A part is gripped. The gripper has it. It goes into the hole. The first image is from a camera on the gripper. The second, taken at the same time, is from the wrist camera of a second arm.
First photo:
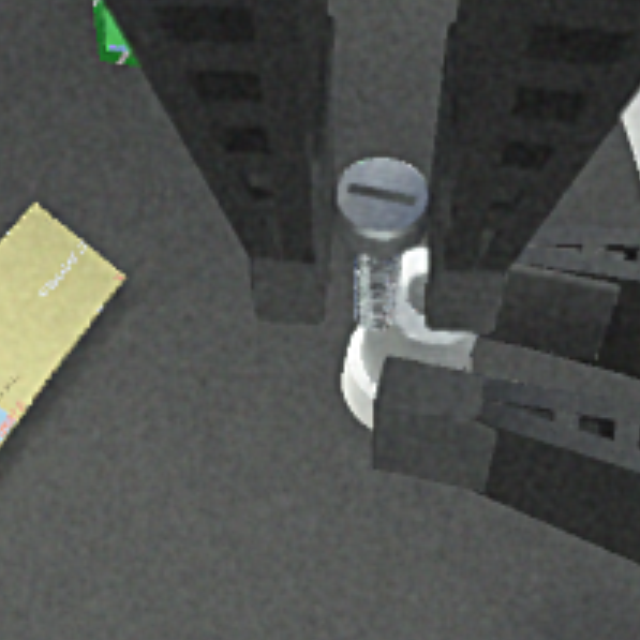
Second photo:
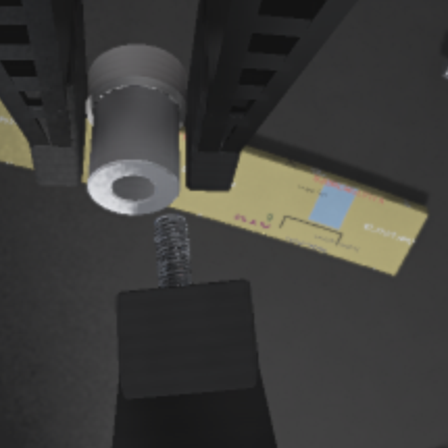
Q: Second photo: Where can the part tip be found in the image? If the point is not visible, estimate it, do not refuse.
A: [170, 221]
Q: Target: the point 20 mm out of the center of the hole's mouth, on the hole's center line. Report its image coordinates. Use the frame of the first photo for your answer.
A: [463, 206]
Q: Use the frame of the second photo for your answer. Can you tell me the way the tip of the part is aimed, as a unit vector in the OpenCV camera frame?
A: [-0.04, -0.94, 0.33]
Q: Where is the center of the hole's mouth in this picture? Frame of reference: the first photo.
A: [433, 293]
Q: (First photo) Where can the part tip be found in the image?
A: [375, 313]
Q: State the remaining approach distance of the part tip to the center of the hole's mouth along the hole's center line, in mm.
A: 2 mm
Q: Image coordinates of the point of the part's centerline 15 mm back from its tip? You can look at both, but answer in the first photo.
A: [378, 254]
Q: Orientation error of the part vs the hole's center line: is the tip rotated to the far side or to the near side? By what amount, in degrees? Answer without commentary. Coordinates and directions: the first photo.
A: 5 degrees to the far side
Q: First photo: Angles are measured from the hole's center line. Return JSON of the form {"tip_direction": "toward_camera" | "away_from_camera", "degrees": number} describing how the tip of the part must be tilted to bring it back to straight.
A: {"tip_direction": "toward_camera", "degrees": 5}
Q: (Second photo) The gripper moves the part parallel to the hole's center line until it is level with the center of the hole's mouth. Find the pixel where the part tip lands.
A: [170, 214]
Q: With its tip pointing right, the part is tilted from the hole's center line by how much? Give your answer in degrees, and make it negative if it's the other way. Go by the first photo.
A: 6
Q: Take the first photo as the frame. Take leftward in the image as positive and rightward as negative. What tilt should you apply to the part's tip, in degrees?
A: 6°
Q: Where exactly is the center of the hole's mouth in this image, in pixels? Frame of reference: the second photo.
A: [133, 189]
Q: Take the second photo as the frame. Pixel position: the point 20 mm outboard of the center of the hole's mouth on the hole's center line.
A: [129, 292]
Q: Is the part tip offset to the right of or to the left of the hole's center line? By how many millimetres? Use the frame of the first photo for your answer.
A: 7 mm left
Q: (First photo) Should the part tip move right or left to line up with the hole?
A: Right
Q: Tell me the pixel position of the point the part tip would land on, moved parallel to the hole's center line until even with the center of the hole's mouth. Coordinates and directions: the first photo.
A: [373, 319]
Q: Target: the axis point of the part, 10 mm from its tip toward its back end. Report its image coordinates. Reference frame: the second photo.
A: [174, 272]
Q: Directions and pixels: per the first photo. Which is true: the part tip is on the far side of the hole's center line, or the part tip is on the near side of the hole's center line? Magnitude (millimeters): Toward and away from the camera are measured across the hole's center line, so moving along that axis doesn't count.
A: 7 mm to the near side
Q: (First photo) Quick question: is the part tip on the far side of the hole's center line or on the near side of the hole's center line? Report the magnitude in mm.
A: 7 mm to the near side
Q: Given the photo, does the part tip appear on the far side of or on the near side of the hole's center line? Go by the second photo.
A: Far side
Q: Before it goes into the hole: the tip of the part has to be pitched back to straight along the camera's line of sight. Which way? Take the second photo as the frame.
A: Away from the lens
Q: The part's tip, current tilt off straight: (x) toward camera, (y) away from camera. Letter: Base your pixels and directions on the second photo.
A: x
